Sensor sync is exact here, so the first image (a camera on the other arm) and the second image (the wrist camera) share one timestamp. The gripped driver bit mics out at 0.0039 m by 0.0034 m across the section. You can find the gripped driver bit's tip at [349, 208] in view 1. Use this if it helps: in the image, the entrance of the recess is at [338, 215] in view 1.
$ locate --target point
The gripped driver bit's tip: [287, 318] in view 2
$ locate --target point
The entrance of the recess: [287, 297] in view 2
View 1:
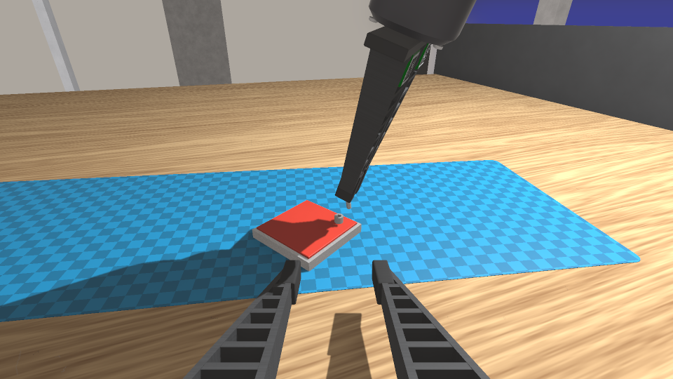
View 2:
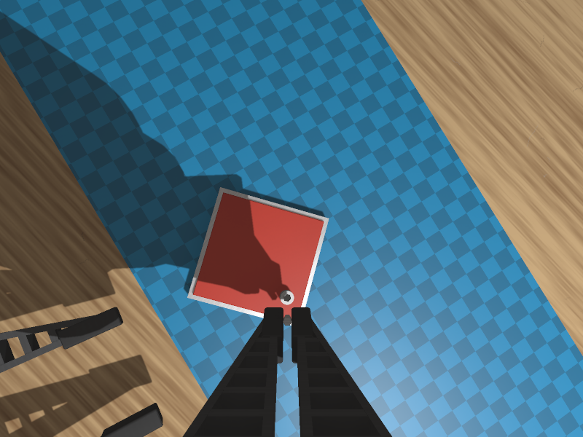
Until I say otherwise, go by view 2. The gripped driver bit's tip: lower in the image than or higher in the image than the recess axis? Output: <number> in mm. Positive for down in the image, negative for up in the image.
9.2
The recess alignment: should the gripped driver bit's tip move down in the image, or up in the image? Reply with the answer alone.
Up
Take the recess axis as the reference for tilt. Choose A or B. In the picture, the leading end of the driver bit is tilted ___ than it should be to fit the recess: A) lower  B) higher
A
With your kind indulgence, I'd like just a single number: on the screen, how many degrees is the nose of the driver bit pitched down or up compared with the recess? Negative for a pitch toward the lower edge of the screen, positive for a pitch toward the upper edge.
-6.3°
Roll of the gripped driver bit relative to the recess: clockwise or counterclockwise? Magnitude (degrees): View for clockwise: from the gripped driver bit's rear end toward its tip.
Can't tell exactly from this view: probably between 4.0° clockwise and 29.0° counterclockwise. I'd look again from closer, or from another side.
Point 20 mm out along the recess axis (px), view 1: [339, 194]
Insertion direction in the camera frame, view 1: [-0.01, 0.88, 0.47]
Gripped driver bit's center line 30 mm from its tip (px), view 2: [287, 321]
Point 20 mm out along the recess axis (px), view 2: [290, 302]
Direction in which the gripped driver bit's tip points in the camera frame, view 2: [0.00, 0.19, 0.98]
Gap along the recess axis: 10.3 mm
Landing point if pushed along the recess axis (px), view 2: [285, 314]
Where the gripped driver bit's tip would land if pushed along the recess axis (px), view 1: [348, 218]
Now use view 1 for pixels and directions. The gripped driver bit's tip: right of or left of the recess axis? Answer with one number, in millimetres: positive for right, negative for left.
8.2
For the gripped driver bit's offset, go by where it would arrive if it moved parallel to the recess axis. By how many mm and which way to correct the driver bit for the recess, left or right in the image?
8.2 mm left
